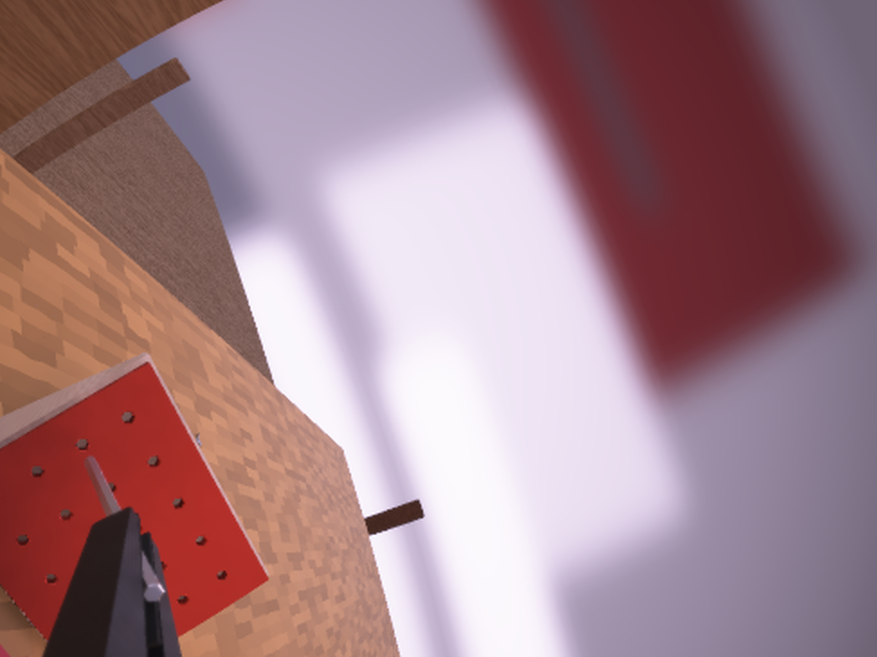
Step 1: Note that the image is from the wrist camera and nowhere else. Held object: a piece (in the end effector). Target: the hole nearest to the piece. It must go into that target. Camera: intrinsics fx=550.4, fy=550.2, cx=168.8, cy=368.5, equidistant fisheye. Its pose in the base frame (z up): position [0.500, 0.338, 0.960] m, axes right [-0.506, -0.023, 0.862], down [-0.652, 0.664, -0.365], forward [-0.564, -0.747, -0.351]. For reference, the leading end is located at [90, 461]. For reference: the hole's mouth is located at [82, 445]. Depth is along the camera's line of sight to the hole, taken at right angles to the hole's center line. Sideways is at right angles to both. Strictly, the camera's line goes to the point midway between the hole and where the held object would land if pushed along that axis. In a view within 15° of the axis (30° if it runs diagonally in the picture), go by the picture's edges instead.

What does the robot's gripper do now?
It's lined up and straight, so push it straight in.
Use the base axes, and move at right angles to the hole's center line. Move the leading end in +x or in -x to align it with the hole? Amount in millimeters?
0 mm
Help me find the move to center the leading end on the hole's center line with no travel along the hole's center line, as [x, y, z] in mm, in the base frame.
[0.0, 0.0, 0.1]
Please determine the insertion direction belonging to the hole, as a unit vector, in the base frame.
[-0.32, -0.79, -0.52]
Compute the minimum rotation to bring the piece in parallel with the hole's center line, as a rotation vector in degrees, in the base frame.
[0, 0, 0]
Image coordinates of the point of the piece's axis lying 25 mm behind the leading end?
[104, 492]
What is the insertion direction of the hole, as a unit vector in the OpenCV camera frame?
[-0.27, -0.12, 0.96]
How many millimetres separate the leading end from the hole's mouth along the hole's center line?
18 mm
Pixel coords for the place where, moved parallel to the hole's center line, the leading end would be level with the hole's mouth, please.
[82, 445]
